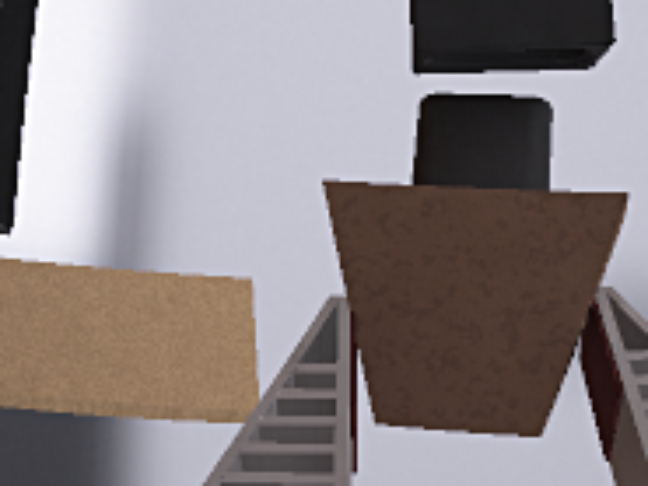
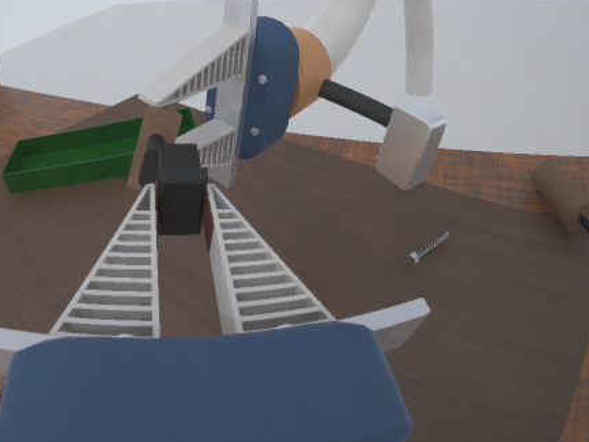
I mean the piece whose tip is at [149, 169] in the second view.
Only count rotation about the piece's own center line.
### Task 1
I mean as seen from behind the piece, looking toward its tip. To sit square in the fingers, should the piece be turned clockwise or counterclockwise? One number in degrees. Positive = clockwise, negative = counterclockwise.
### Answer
11.3

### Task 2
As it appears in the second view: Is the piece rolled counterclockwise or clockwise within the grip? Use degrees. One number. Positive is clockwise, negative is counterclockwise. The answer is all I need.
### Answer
11.3

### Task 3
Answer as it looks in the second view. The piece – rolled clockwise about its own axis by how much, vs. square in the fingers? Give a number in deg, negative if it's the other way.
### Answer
11.3
